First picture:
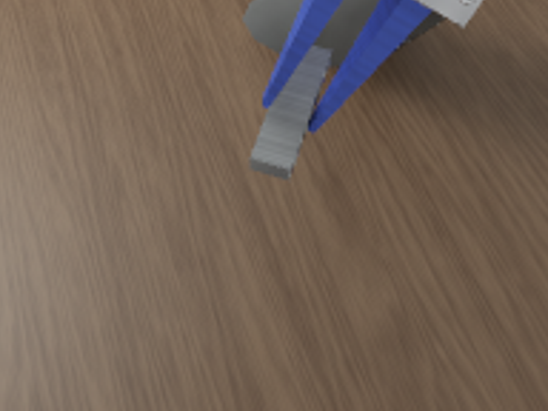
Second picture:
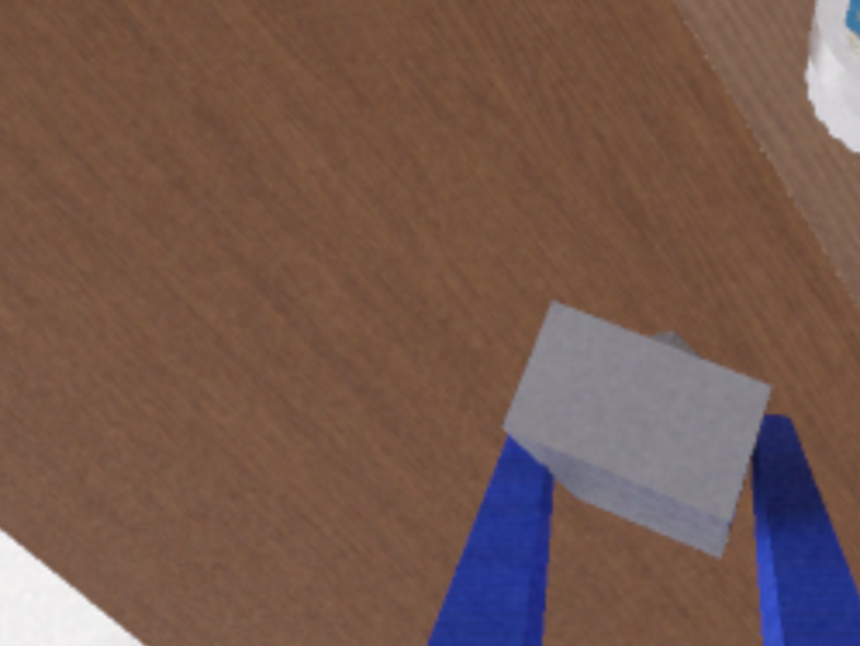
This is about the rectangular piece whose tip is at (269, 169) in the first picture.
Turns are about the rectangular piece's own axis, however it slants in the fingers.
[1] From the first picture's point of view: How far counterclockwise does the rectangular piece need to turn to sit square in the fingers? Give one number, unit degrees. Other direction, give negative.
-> -21

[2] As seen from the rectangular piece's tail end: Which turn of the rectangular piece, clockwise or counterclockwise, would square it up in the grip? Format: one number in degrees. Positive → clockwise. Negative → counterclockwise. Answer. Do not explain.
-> -21
